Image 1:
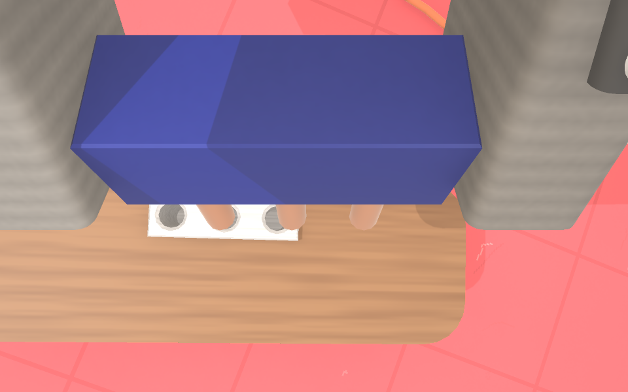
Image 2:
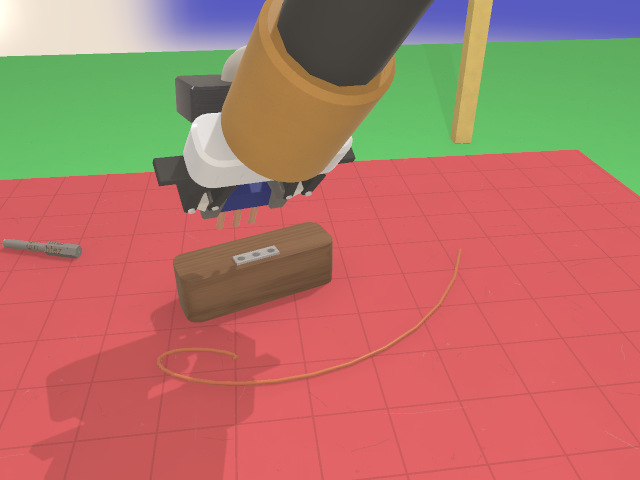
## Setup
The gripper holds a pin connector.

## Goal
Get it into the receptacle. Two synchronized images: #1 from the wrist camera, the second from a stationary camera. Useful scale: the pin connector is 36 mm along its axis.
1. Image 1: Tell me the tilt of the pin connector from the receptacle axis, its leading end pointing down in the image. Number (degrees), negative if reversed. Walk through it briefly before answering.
Leading end at (292, 216)
30 mm back along its center line: (281, 121)
If it were straight, that would be at (309, 209)
The difference has a component of 90.3 px up in the image
At about 9.45 px/mm, that's 90.3 / 9.45 = 9.6 mm
Its rear end leans asin(9.6 / 30) = 19° that way, so its leading end points down in the image
Answer: 19

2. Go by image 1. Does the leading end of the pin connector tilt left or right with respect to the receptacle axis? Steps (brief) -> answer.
Leading end at (292, 216)
30 mm back along its center line: (281, 121)
If it were straight, that would be at (309, 209)
The difference has a component of 26.9 px left
At about 9.52 px/mm, that's 26.9 / 9.52 = 2.8 mm
Its rear end leans asin(2.8 / 30) = 5° that way, so its leading end points right
Answer: right

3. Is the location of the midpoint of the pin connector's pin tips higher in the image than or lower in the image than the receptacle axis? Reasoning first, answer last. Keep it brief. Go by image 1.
Leading end at (292, 216), receptacle at (224, 216)
Gap along the axis ≈ 28.8 mm
Pushed straight in, it lands at (284, 219)
Its miss has a component of 3.0 px down in the image
Scale that way ≈ 4.34 px/mm
Offset = 3.0 / 4.34 = 0.7 mm
Answer: lower
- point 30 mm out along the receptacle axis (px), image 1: (208, 212)
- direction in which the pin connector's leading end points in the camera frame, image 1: [0.00, 0.39, 0.92]
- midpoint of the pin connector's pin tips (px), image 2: (235, 224)
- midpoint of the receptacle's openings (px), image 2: (256, 253)
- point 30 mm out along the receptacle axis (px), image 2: (253, 219)
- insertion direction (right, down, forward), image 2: [0.00, 0.85, 0.53]
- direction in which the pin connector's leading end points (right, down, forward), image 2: [-0.24, 0.67, 0.70]
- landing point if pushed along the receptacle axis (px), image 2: (238, 258)
